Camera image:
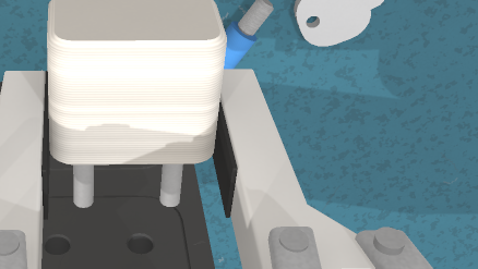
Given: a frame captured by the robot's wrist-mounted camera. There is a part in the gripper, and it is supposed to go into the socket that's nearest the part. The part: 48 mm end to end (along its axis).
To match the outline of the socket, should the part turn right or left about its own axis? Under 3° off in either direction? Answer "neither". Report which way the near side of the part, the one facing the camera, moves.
neither
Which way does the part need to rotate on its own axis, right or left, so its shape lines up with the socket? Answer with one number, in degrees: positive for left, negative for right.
0
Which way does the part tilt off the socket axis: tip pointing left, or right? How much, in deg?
0°
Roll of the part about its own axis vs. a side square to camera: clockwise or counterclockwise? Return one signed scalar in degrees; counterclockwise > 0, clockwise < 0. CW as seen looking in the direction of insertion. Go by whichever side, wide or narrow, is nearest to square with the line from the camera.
5
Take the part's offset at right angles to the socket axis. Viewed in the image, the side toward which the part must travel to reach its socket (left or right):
Left
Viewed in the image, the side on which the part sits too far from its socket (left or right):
Right
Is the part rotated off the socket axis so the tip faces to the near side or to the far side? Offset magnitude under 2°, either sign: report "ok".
ok
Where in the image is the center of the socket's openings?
x=98, y=243
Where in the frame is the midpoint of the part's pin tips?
x=126, y=202
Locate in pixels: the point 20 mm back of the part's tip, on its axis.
x=129, y=130
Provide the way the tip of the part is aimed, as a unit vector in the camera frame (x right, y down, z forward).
[-0.01, 0.84, 0.54]
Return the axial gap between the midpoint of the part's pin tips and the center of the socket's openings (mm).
12.8 mm
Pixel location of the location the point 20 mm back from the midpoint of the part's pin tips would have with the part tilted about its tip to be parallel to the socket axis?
x=129, y=130
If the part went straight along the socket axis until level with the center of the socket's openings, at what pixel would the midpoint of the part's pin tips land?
x=124, y=243
